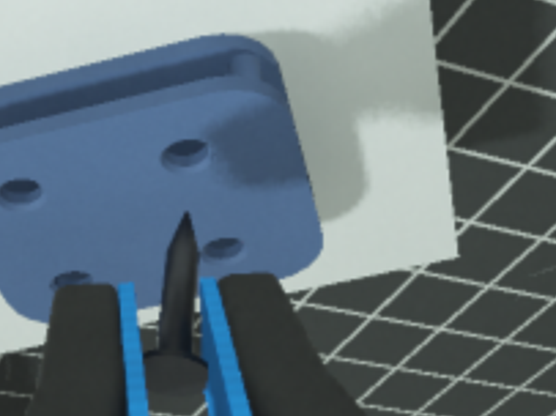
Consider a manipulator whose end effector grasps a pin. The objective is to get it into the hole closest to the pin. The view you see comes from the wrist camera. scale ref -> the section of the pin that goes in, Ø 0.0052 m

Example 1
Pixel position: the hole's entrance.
(187, 157)
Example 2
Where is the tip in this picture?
(186, 212)
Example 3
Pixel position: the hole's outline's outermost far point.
(189, 170)
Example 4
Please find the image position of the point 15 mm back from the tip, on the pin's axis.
(179, 294)
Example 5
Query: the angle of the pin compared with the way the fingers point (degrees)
30
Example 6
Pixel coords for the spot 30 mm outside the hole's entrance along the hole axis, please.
(209, 316)
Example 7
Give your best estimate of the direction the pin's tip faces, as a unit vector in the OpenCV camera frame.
[0.11, -0.70, 0.70]
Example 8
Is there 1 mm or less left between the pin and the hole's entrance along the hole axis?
no
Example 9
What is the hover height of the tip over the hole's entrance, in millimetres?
11
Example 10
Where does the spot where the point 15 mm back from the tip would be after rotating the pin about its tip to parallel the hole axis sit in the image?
(197, 294)
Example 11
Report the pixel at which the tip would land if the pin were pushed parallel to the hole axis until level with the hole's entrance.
(180, 158)
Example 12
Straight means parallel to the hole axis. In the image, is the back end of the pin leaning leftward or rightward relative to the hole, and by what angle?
Leftward, 10°
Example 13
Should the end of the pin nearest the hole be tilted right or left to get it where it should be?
left
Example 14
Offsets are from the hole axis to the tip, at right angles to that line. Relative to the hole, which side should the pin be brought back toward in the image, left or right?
Right
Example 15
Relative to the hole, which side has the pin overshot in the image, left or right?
Left
